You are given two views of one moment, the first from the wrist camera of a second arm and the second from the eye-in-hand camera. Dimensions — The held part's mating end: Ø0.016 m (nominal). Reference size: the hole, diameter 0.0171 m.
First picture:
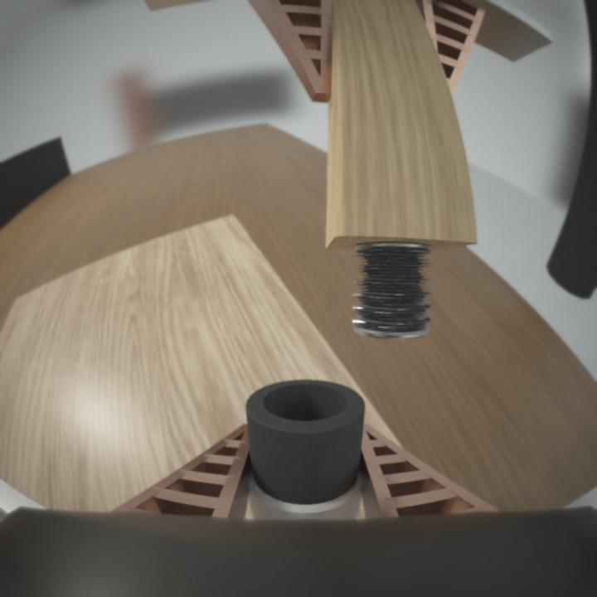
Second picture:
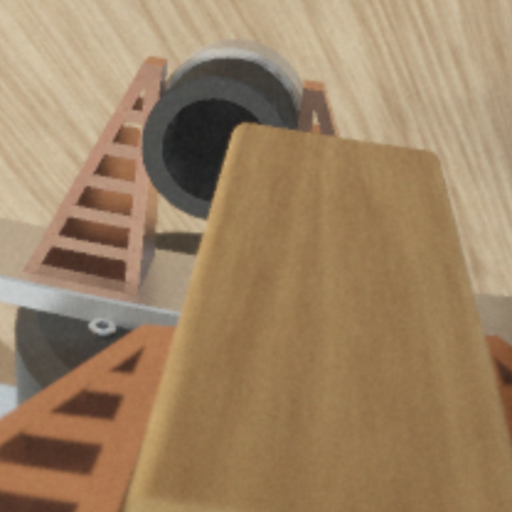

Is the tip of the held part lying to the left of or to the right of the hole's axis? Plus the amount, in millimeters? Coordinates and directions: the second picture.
Right, 16.8 mm

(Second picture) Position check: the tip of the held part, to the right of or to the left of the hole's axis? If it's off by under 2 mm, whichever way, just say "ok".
Right
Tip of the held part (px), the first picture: (391, 331)
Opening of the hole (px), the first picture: (305, 400)
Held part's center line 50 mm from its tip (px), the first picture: (382, 98)
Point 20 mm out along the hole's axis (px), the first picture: (305, 301)
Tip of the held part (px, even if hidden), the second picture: (323, 189)
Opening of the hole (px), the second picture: (215, 151)
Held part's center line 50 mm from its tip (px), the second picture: (317, 376)
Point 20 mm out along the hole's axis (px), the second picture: (195, 192)
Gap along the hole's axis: 13.9 mm
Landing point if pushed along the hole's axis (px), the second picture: (324, 161)
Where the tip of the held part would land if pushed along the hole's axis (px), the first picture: (386, 395)
